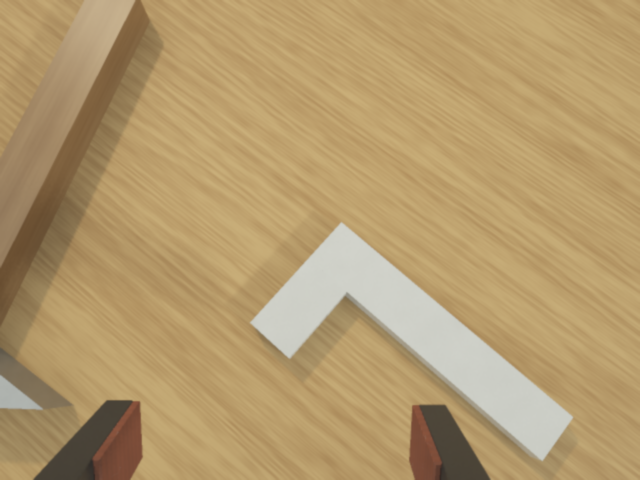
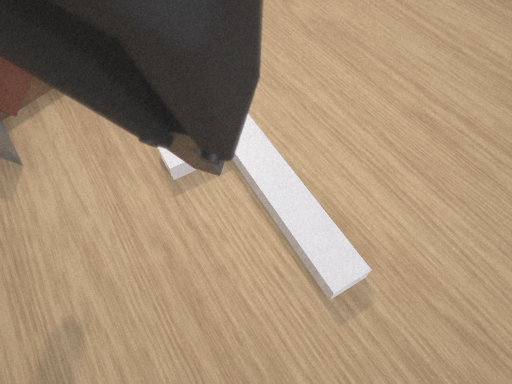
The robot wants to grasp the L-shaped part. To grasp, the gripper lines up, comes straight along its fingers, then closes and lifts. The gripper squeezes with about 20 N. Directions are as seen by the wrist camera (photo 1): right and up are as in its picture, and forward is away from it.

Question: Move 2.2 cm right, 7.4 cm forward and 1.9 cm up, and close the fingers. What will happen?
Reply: A finger hits the L-shaped part on the way in.

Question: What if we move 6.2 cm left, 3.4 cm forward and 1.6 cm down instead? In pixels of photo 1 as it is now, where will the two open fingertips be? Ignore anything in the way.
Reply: [4, 438] and [223, 441]

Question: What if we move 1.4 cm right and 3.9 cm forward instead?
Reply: [215, 390] and [428, 393]
